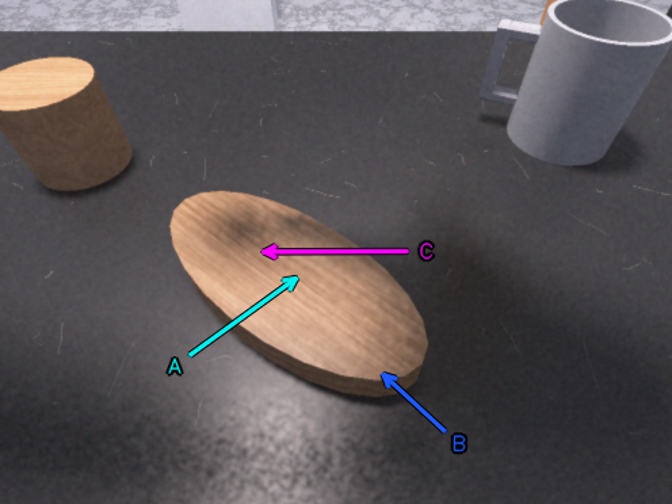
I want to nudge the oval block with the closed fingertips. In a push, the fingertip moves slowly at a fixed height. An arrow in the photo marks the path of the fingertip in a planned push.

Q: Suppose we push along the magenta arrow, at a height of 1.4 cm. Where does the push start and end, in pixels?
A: From [407, 251] to [264, 251]

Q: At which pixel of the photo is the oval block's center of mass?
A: [287, 280]

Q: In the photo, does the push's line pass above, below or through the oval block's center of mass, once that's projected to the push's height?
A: Above it

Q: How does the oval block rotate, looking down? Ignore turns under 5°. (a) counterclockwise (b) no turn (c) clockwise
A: a
